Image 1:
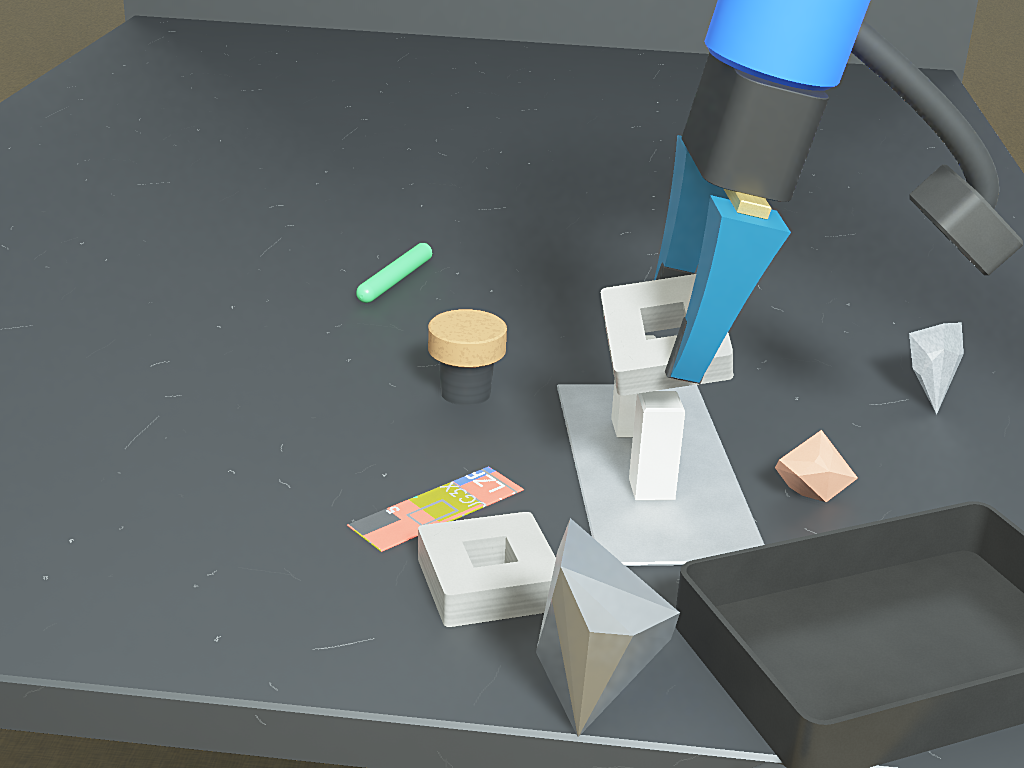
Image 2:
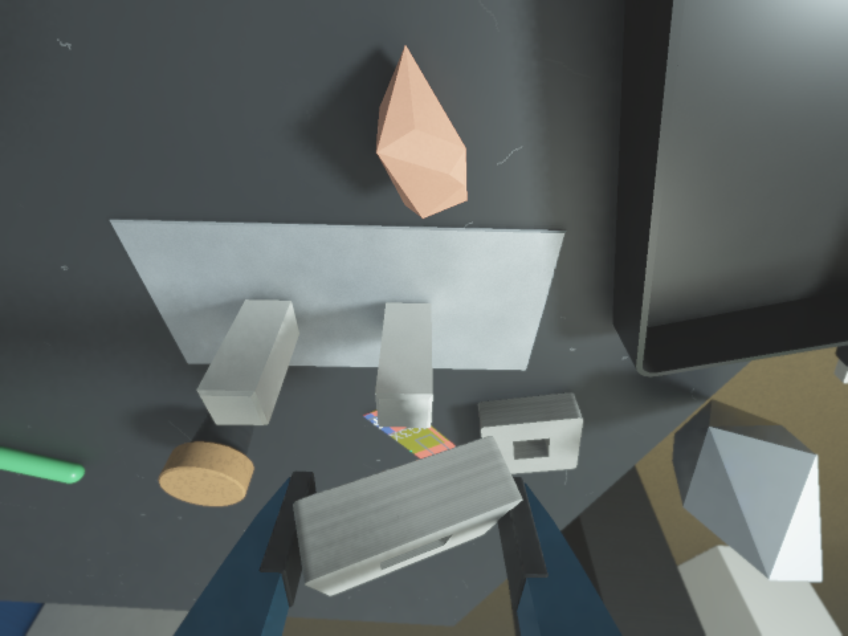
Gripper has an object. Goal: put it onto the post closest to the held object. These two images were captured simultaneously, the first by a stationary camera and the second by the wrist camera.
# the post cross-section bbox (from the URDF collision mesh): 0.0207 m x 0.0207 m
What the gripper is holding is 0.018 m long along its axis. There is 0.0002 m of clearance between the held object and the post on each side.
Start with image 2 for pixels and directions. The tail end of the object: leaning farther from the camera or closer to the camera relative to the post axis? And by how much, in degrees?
Farther, 12 degrees

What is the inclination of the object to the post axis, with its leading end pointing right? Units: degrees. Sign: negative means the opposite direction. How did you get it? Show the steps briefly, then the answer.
Leading end at [397, 492]
10 mm back along its center line: [407, 525]
If it were straight, that would be at [395, 525]
The difference has a component of 11.6 px right
At about 3.31 px/mm, that's 11.6 / 3.31 = 3.5 mm
Its tail end leans asin(3.5 / 10) = 20° that way, so its leading end points left
Answer: -20

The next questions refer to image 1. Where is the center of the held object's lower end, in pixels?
[666, 345]

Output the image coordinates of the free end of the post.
[661, 399]

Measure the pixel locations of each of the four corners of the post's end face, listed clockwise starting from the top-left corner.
[640, 390], [675, 390], [682, 408], [646, 408]

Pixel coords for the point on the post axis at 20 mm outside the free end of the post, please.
[664, 363]

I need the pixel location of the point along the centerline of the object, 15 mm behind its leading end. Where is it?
[665, 324]

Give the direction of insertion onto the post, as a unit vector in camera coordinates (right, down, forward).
[-0.04, 0.88, 0.47]

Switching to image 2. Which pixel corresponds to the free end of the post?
[404, 414]

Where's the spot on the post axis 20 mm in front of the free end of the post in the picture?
[401, 464]

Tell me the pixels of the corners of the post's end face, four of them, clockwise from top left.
[378, 398], [428, 399], [427, 428], [381, 427]

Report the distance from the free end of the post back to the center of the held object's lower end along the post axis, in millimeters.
29.8 mm

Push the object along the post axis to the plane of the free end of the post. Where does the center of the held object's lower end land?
[401, 413]

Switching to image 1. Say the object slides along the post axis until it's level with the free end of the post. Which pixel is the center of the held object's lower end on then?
[661, 398]

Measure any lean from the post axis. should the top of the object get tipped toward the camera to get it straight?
no

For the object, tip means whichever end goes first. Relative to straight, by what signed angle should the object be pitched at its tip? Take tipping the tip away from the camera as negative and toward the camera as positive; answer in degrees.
+22°
